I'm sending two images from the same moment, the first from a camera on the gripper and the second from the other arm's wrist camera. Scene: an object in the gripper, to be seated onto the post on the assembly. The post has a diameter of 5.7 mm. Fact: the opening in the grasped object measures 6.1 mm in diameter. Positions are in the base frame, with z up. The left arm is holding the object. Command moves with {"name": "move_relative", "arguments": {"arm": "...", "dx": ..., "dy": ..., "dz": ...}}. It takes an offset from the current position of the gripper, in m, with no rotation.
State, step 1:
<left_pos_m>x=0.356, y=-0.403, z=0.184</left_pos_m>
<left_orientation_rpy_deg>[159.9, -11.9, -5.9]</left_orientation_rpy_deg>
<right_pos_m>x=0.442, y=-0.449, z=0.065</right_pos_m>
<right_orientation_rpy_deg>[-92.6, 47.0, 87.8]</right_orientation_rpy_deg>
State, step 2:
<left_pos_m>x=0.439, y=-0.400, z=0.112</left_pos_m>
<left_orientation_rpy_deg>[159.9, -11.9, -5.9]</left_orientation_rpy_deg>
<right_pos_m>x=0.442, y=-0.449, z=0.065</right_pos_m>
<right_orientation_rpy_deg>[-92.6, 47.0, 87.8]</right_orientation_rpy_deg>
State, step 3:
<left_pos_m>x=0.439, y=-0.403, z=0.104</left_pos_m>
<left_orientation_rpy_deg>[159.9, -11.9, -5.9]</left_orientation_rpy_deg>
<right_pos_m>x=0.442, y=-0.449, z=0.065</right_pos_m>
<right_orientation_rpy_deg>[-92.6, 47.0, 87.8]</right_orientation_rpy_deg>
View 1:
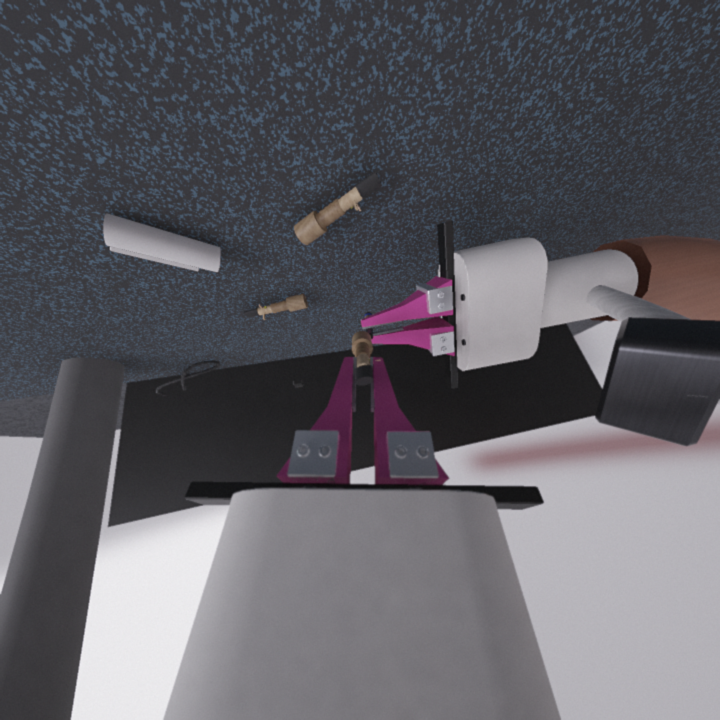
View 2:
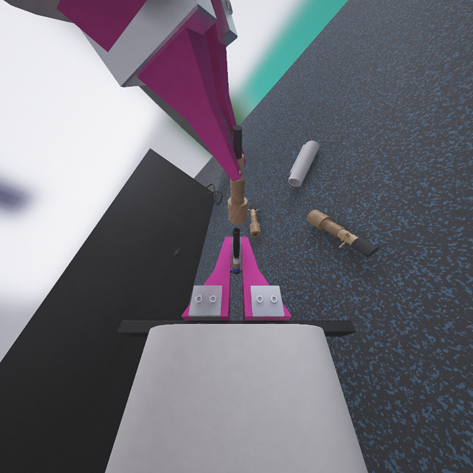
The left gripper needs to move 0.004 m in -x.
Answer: {"name": "move_relative", "arguments": {"arm": "left", "dx": -0.004, "dy": 0.000, "dz": 0.000}}
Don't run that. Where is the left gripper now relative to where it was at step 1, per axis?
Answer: x=0.083, y=0.000, z=-0.080
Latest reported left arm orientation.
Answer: [159.9, -11.9, -5.9]
